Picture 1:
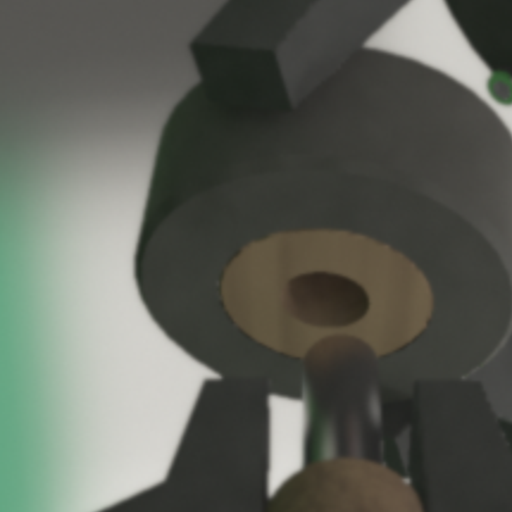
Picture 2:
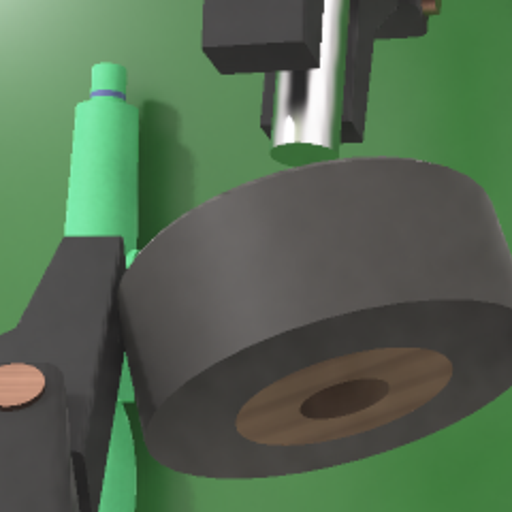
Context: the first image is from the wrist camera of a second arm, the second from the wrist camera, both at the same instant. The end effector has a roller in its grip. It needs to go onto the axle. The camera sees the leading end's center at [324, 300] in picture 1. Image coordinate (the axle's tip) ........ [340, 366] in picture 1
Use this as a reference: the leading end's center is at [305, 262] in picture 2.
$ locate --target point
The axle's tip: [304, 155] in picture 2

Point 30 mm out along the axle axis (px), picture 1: [337, 196]
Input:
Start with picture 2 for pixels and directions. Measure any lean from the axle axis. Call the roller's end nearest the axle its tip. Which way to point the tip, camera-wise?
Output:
Toward the camera.
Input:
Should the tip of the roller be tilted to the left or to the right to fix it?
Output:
The tip should be tilted to the right.
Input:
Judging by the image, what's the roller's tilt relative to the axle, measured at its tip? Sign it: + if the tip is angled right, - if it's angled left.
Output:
-18.2°
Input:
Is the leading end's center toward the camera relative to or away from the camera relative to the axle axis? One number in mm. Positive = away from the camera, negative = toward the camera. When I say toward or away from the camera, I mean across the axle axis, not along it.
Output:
1.1
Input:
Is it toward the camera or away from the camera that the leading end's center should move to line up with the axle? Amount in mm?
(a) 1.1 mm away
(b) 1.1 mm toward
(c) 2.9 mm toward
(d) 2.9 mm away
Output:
b
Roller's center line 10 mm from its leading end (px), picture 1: [335, 212]
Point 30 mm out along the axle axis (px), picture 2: [277, 496]
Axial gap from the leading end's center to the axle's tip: 9.5 mm
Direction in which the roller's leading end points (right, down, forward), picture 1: [-0.12, 0.84, -0.53]
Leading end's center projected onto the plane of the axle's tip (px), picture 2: [313, 160]
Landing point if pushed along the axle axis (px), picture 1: [325, 361]
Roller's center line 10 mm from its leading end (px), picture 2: [334, 365]
